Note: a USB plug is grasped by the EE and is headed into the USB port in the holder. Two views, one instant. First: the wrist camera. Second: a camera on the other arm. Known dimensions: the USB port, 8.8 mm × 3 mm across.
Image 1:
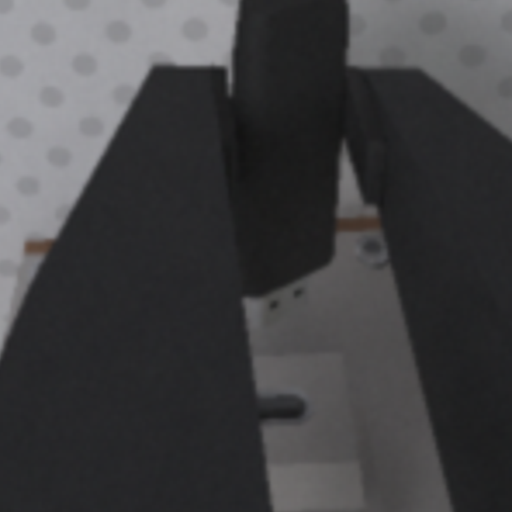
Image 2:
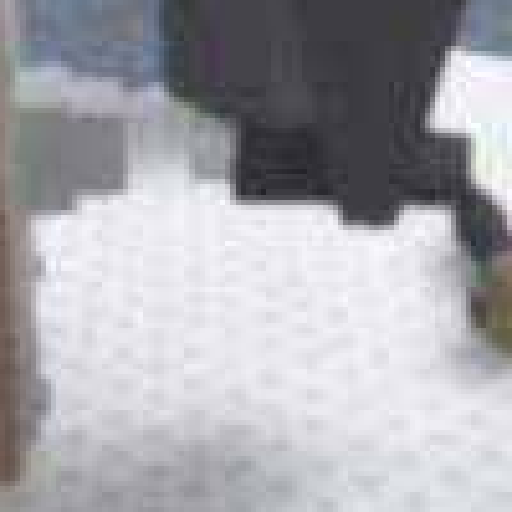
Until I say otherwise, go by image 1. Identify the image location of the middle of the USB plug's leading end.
(279, 312)
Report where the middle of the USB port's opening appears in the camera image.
(271, 407)
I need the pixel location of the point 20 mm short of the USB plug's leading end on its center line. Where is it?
(285, 179)
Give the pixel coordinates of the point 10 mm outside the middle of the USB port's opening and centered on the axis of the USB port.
(261, 348)
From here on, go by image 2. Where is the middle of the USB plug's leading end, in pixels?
(189, 162)
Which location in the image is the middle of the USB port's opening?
(123, 134)
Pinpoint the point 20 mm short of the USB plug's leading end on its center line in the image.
(314, 165)
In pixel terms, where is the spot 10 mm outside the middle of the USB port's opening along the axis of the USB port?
(185, 130)
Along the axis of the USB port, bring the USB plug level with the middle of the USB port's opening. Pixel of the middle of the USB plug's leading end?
(125, 166)
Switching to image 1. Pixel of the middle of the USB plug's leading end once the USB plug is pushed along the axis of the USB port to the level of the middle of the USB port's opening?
(288, 372)
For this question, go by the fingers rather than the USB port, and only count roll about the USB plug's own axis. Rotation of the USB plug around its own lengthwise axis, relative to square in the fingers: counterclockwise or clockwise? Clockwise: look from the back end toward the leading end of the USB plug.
counterclockwise
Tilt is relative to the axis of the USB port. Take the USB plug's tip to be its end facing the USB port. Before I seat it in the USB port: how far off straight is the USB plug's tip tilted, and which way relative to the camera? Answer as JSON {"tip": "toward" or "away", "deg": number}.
{"tip": "toward", "deg": 2}
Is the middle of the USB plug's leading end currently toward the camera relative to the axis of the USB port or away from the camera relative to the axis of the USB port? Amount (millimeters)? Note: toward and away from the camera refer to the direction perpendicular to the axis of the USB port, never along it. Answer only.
4.3 mm away
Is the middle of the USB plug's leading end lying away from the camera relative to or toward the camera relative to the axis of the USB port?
away
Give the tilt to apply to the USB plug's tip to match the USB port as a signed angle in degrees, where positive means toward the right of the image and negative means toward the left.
+9°
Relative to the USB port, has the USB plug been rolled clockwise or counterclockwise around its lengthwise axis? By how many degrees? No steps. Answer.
32° counterclockwise
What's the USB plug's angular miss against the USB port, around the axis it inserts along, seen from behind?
32 degrees counterclockwise
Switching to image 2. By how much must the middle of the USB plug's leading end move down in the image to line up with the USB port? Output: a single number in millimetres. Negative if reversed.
-5.1
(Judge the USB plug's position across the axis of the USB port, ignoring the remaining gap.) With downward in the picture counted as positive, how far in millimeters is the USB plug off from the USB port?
+5.1 mm
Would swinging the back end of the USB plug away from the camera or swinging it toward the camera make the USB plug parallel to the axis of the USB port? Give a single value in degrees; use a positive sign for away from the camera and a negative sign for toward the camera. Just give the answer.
+8
